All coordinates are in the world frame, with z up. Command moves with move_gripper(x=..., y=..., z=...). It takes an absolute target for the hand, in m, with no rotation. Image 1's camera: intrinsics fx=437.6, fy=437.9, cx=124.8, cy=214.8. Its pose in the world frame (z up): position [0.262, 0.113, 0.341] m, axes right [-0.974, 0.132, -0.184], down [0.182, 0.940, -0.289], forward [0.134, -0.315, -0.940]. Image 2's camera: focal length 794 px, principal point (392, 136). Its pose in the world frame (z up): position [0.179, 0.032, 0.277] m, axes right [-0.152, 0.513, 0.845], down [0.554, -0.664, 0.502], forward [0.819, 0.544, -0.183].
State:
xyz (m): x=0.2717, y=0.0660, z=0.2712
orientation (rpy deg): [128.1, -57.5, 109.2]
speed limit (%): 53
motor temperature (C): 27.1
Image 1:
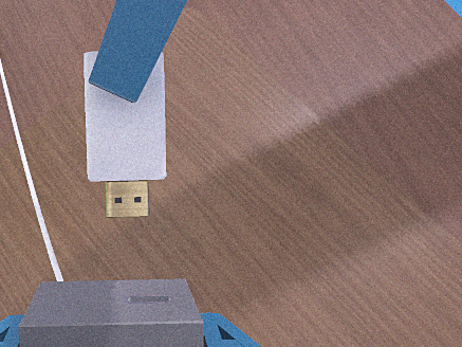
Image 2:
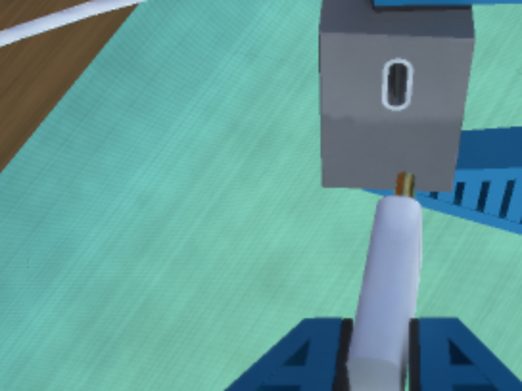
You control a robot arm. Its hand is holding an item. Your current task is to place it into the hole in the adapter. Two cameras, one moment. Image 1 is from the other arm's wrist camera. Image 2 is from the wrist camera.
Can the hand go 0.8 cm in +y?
move_gripper(x=0.2717, y=0.0740, z=0.2712)
